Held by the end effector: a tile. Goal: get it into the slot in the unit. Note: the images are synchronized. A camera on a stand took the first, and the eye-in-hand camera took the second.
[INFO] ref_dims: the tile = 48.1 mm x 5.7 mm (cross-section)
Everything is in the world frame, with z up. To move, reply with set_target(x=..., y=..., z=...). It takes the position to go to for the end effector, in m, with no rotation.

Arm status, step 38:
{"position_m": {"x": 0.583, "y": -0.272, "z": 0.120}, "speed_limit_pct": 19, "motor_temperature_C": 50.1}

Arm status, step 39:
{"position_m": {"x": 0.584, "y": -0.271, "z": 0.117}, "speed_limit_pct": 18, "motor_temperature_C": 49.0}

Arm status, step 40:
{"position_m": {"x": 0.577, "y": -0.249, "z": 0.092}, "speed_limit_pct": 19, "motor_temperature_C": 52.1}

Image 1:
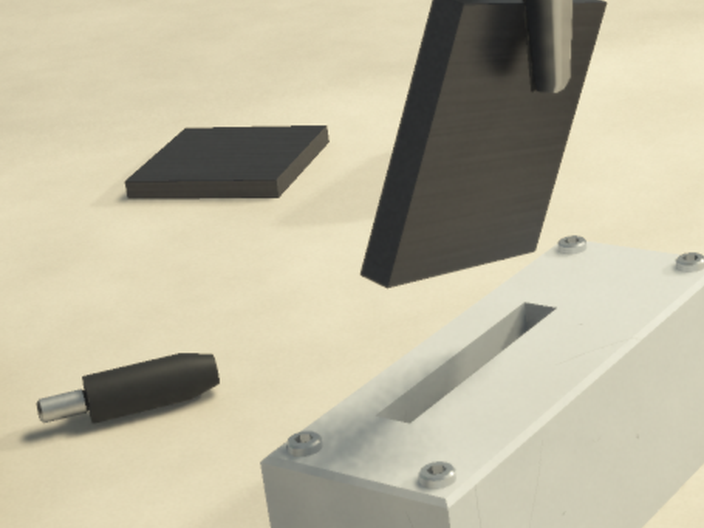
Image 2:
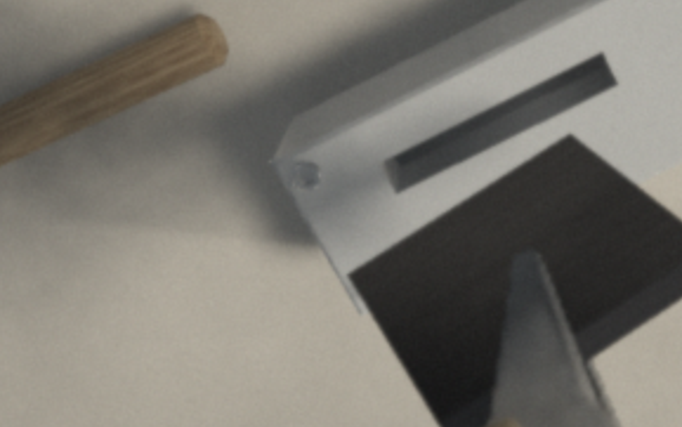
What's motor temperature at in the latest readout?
52.1 C

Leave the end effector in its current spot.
set_target(x=0.577, y=-0.249, z=0.092)

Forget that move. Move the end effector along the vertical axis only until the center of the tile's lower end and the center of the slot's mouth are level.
set_target(x=0.577, y=-0.249, z=0.068)

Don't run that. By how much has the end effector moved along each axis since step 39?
{"x": -0.007, "y": 0.022, "z": -0.025}
